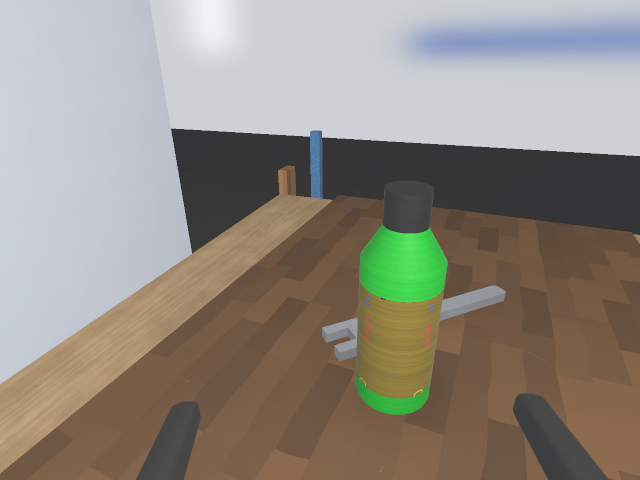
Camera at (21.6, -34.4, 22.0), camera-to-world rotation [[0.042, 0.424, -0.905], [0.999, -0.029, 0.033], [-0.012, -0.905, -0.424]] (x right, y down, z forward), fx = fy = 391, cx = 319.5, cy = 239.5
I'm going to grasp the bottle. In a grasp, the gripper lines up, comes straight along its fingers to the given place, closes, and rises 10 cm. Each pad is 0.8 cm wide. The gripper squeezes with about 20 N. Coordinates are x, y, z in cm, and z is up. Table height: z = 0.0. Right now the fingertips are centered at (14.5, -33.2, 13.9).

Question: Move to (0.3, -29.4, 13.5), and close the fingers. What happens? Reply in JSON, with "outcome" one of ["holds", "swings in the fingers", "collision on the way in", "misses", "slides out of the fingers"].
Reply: {"outcome": "holds"}

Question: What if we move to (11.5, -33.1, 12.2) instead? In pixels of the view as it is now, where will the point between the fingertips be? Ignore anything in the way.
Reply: (348, 373)

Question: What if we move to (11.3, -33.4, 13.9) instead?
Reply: (338, 328)

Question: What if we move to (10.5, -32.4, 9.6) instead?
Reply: (362, 402)

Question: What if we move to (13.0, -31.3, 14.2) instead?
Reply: (417, 355)

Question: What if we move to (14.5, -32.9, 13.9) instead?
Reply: (369, 406)

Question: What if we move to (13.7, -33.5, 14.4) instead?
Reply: (342, 372)

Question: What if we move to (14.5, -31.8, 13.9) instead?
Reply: (413, 404)
